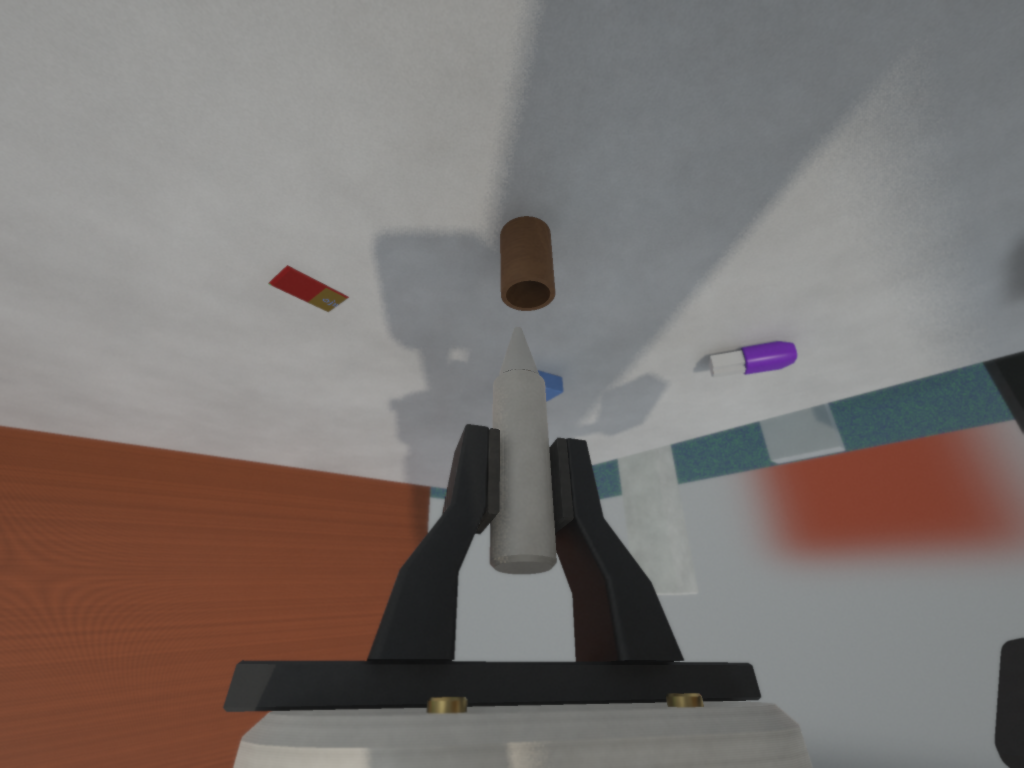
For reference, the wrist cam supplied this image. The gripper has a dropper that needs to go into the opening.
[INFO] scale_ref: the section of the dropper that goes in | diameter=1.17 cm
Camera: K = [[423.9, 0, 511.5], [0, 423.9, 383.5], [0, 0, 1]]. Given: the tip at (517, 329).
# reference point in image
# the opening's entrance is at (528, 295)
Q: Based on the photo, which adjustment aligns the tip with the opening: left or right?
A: right

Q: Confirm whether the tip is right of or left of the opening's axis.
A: left

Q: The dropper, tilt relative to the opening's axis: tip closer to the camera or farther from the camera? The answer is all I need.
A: farther

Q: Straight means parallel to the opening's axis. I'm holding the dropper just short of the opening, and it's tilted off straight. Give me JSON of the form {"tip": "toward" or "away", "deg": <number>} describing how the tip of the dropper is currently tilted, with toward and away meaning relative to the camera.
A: {"tip": "away", "deg": 10}

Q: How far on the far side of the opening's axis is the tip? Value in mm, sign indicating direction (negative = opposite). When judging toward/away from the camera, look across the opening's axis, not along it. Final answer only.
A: -4.6

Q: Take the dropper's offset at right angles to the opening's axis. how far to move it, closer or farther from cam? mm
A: farther, 4.6 mm
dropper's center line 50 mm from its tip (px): (521, 498)
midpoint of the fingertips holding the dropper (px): (519, 447)
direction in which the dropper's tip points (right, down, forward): [-0.01, -0.81, 0.58]
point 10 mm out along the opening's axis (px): (529, 321)
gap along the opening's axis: 15.5 mm
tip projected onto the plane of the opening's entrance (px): (516, 286)
